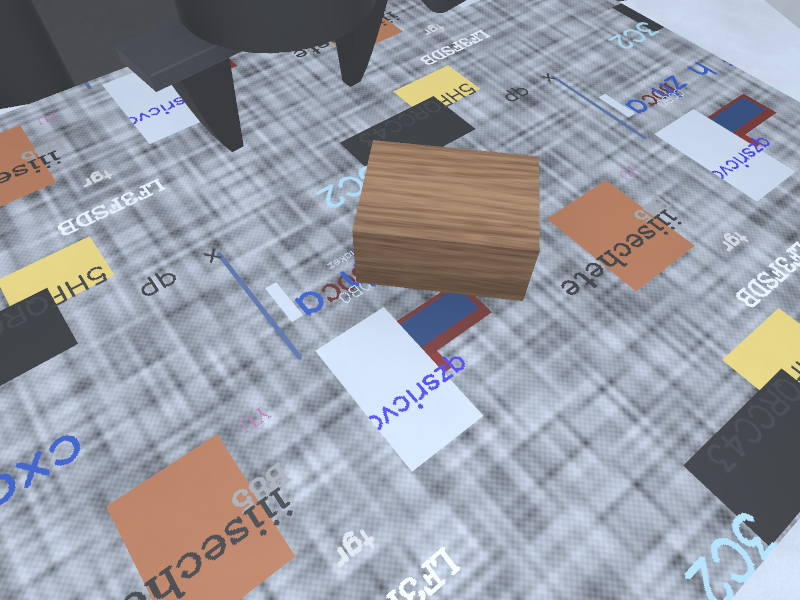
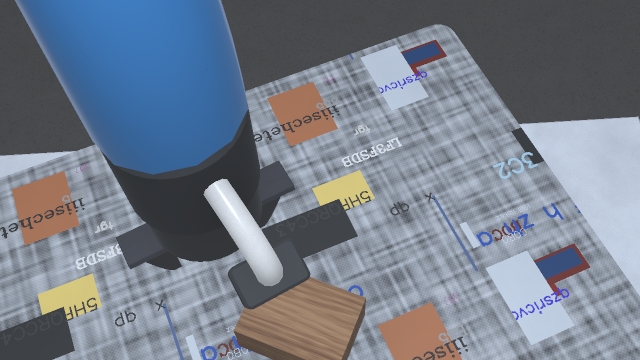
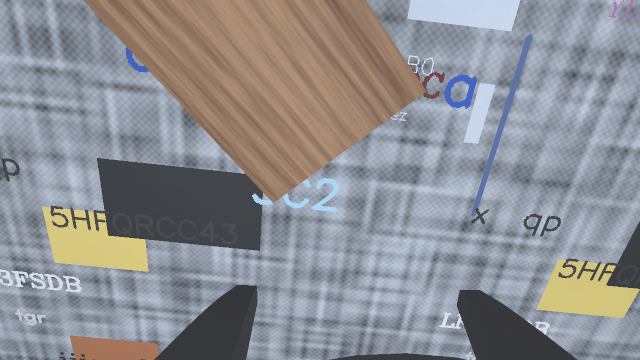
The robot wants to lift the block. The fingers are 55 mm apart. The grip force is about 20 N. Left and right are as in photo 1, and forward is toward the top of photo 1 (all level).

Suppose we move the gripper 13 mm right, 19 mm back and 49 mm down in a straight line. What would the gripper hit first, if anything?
The block
